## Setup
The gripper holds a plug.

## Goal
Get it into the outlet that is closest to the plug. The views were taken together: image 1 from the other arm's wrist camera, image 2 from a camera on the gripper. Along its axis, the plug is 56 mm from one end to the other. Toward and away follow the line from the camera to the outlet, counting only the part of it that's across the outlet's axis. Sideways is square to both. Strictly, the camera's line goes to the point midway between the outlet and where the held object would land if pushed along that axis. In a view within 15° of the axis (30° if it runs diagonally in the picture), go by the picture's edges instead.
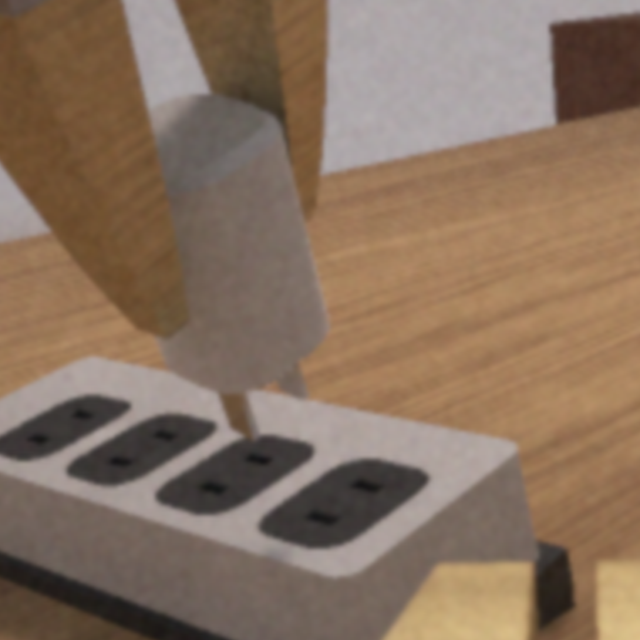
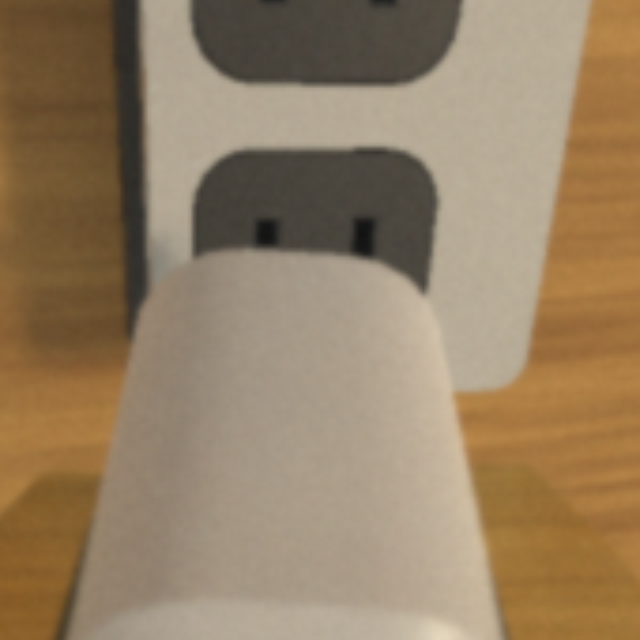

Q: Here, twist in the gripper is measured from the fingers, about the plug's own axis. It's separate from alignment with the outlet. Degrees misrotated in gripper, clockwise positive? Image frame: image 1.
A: +6°

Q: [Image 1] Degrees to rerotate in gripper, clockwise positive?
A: -6°

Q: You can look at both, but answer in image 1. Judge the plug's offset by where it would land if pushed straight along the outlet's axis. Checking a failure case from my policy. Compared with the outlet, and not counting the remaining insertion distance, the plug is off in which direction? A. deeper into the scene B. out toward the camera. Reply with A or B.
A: B

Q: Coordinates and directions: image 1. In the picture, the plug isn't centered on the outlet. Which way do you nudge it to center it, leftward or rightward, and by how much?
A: Rightward, 8.5 mm

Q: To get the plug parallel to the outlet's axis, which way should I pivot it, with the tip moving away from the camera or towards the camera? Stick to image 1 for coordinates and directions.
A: towards

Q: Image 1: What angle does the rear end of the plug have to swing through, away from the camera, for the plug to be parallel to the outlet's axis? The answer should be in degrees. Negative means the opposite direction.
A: 15
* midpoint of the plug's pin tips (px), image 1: [270, 414]
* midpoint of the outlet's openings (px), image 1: [344, 501]
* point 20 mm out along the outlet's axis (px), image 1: [317, 409]
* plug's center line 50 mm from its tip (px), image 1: [193, 168]
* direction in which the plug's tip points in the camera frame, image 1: [0.09, 0.69, 0.72]
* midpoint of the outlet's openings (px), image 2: [315, 249]
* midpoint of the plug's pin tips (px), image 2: [285, 276]
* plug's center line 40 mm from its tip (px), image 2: [282, 564]
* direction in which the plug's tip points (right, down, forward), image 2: [0.02, -0.66, 0.75]
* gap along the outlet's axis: 22.0 mm
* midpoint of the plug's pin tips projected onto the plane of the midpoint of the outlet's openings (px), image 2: [257, 218]
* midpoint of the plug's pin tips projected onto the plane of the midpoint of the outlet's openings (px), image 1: [302, 516]
